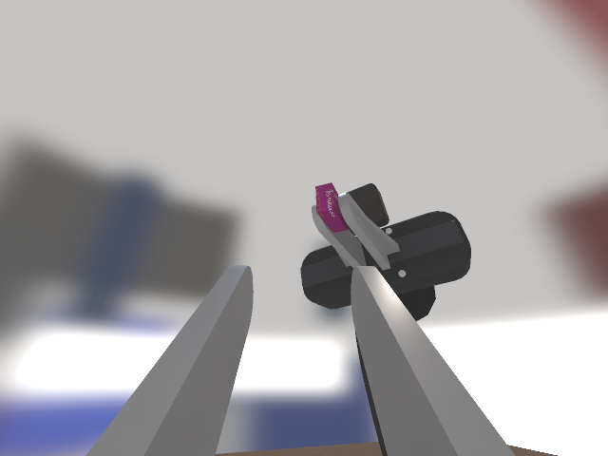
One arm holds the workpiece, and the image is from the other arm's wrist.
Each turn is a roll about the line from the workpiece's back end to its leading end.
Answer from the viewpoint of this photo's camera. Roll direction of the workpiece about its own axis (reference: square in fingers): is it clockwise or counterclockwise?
clockwise

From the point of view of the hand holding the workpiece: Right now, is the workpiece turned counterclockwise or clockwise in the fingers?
counterclockwise
